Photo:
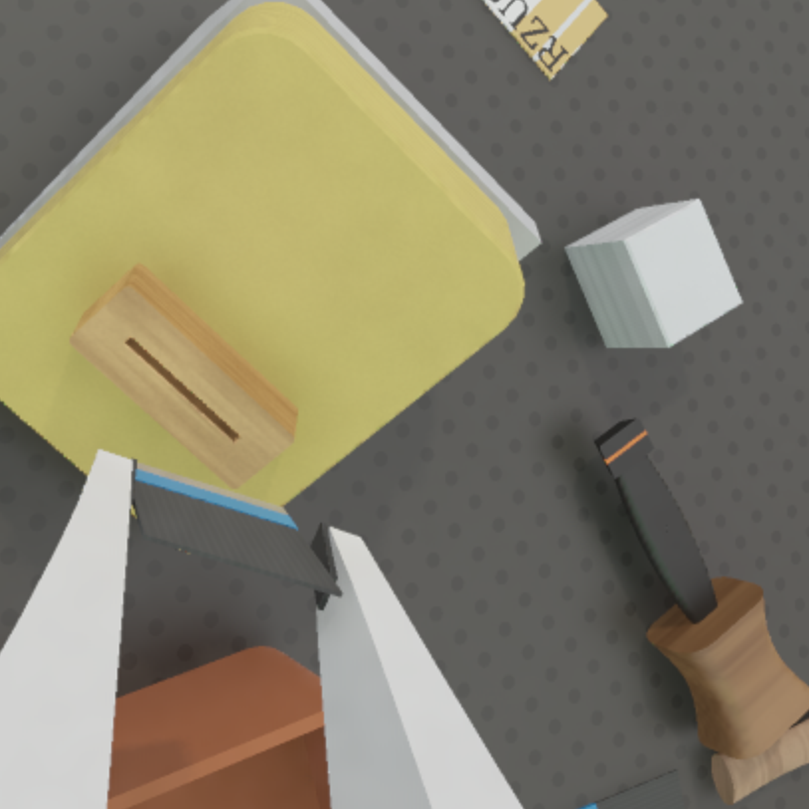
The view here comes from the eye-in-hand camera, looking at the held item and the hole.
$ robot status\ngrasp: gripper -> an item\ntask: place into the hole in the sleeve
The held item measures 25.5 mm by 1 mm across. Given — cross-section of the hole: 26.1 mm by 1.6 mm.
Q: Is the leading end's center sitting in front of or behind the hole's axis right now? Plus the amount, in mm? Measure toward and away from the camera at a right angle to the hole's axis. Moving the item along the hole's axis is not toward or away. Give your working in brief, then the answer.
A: Leading end at [202, 485], hole at [182, 390]
Gap along the axis ≈ 29.7 mm
Pushed straight in, it lands at [226, 386]
Its miss has a component of 15.8 px toward the viewer
Scale that way ≈ 5.13 px/mm
Offset = 15.8 / 5.13 = 3.1 mm
Final answer: in front, 3.1 mm

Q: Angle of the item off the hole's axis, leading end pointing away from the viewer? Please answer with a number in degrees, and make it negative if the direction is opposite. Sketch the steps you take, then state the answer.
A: Leading end at [202, 485]
30 mm back along its center line: [238, 554]
If it were straight, that would be at [168, 625]
The difference has a component of 72.2 px toward the viewer
At about 6.67 px/mm, that's 72.2 / 6.67 = 10.8 mm
Its back end leans asin(10.8 / 30) = 21° that way, so its leading end points away from the viewer
Final answer: 21

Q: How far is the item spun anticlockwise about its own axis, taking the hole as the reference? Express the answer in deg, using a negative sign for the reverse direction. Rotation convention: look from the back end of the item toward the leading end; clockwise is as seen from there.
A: 23

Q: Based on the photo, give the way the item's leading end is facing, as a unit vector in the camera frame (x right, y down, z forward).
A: [-0.22, -0.04, 0.97]
